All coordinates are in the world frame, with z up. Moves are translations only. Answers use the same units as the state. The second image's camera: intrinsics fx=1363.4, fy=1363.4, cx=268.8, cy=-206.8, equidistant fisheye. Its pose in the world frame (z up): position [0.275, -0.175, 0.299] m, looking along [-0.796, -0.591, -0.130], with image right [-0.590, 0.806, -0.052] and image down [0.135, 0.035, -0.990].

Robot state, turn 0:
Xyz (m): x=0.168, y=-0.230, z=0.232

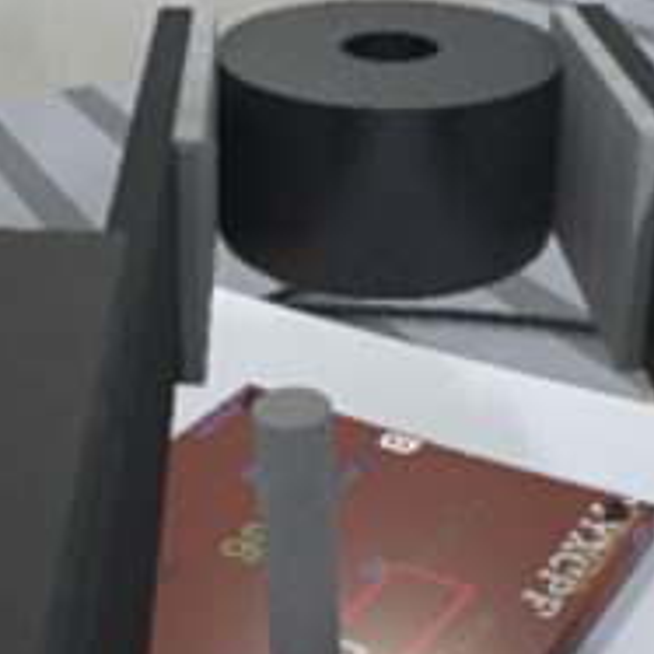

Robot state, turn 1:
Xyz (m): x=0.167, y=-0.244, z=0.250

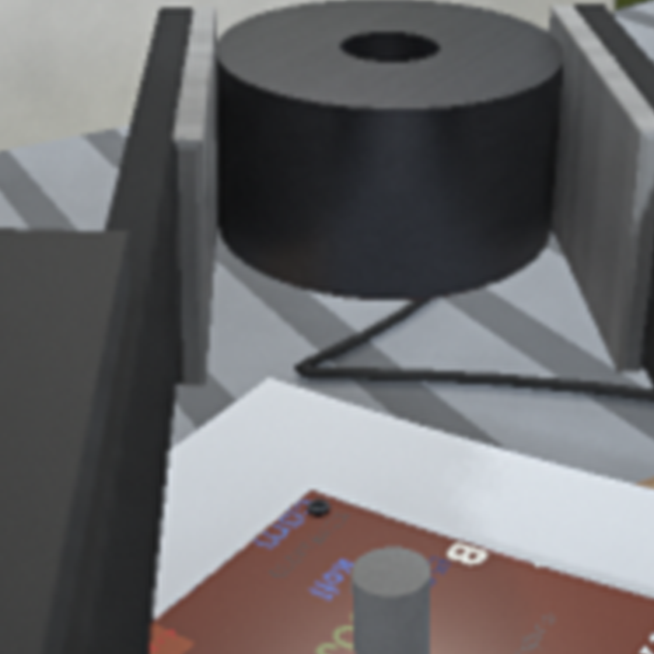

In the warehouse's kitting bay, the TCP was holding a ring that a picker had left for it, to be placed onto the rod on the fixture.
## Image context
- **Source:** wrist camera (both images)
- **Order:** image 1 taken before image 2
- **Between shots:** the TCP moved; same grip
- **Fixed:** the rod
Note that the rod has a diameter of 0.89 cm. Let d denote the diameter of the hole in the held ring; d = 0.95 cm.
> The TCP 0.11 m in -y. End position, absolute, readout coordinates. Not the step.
x=0.167, y=-0.354, z=0.250
